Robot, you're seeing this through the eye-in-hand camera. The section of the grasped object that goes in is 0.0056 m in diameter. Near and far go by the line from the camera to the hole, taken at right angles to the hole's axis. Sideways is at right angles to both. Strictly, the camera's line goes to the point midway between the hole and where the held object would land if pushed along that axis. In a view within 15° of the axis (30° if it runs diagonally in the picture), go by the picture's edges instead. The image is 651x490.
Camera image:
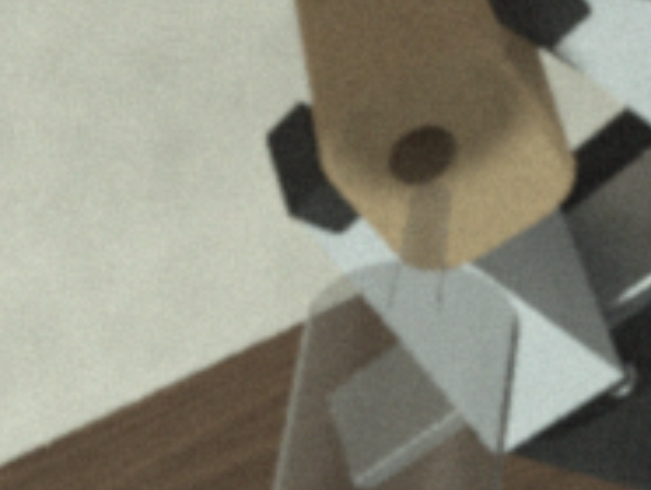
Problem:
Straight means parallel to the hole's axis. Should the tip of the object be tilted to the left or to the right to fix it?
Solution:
The tip should be tilted to the left.
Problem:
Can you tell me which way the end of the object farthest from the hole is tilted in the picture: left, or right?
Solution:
Left
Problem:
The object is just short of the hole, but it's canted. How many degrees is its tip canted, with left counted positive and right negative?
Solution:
-16°
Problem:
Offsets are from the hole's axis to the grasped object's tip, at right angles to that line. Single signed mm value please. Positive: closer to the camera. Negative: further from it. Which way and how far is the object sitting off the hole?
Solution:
-1
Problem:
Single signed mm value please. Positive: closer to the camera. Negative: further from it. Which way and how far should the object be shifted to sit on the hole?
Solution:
1
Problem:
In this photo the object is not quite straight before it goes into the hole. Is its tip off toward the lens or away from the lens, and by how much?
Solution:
Toward the lens, 4°
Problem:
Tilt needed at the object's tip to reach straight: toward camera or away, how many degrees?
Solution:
Away, 4°
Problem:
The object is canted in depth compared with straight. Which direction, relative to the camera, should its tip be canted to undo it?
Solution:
Away from the camera
